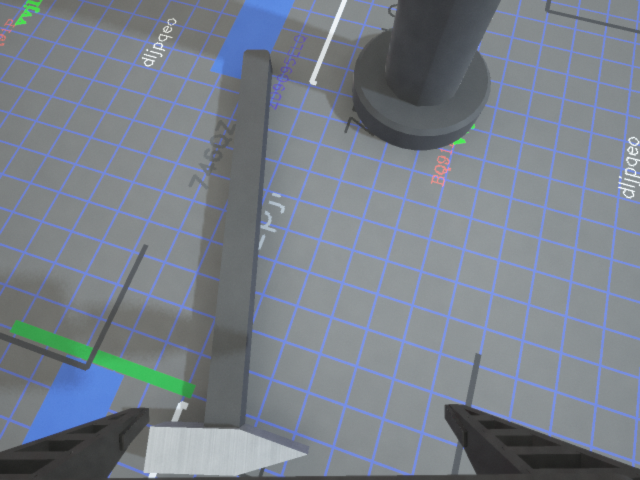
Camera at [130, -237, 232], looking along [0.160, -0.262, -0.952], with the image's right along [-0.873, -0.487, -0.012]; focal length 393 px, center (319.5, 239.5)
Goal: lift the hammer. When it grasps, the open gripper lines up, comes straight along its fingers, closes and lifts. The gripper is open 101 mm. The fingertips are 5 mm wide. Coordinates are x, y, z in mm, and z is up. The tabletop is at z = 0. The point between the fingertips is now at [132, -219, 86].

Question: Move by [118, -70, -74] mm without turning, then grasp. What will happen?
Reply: It swings in the fingers, since they grip too far from its center of mass.
